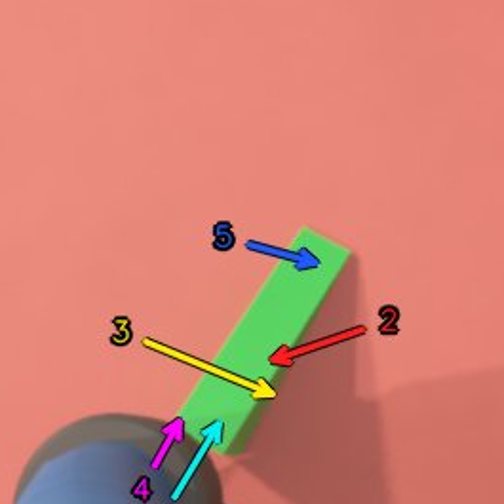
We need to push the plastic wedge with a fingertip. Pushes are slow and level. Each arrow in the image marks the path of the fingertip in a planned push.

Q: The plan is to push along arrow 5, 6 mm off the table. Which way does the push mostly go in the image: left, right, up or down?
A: right

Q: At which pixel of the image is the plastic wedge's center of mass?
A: (250, 367)

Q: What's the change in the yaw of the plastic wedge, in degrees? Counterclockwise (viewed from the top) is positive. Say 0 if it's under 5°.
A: -20
